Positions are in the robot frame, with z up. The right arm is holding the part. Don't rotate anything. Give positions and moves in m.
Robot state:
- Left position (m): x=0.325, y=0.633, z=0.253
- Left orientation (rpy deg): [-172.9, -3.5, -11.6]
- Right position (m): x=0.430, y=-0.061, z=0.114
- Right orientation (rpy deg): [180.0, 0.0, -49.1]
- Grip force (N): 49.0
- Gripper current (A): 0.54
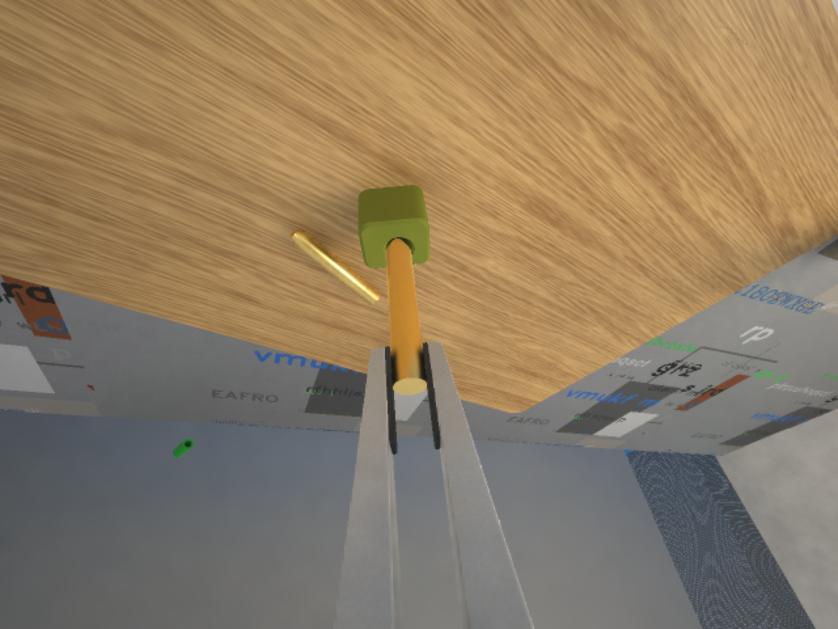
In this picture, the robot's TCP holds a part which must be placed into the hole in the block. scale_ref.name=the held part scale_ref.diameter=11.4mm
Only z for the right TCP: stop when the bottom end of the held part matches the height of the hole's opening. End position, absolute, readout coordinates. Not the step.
x=0.430, y=-0.061, z=0.091
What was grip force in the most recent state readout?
49.0 N
